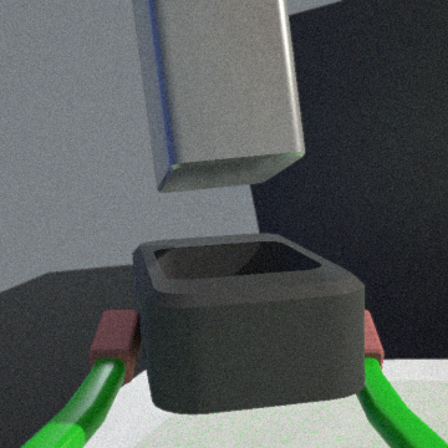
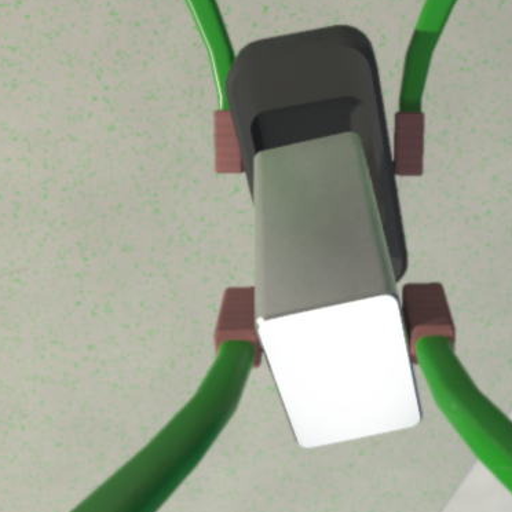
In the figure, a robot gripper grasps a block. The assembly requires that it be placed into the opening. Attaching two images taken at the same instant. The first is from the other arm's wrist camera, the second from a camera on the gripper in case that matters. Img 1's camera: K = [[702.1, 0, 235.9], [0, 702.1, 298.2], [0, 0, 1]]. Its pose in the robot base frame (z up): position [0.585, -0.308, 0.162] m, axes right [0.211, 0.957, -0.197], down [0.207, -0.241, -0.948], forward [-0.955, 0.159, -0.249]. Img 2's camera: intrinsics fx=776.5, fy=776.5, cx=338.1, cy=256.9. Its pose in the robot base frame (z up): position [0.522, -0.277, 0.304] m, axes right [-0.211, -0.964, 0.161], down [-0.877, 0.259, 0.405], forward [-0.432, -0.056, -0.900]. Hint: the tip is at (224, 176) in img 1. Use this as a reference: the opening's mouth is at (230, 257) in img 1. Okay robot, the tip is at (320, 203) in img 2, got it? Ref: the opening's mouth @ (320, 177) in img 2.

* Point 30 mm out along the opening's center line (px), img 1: (222, 85)
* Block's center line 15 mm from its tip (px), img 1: (213, 91)
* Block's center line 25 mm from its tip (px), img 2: (330, 276)
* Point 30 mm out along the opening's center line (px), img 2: (318, 231)
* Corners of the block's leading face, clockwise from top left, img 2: (254, 154), (356, 131), (380, 247), (288, 267)
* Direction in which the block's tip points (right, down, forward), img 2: [-0.09, -0.60, 0.80]
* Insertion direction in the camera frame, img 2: [-0.01, -0.44, 0.90]
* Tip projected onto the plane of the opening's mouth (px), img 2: (321, 179)
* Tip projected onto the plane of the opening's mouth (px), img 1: (228, 257)

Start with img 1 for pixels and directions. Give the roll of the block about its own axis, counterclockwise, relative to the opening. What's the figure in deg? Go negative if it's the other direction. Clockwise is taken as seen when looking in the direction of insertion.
+1

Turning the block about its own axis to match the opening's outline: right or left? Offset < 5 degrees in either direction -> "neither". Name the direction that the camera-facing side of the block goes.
neither

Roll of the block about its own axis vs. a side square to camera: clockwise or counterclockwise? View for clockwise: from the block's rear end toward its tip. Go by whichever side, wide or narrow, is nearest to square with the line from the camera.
Counterclockwise

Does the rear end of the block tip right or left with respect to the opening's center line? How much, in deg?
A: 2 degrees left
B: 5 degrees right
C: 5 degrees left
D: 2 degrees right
C

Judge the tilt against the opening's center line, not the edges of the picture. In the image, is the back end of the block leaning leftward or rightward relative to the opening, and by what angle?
Leftward, 5°

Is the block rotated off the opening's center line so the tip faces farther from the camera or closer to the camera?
Closer

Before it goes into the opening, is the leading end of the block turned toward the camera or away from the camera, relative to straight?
toward

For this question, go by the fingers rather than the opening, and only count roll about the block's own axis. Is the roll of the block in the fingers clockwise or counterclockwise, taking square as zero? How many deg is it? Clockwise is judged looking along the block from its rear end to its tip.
11 degrees counterclockwise

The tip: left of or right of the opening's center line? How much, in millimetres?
0 mm
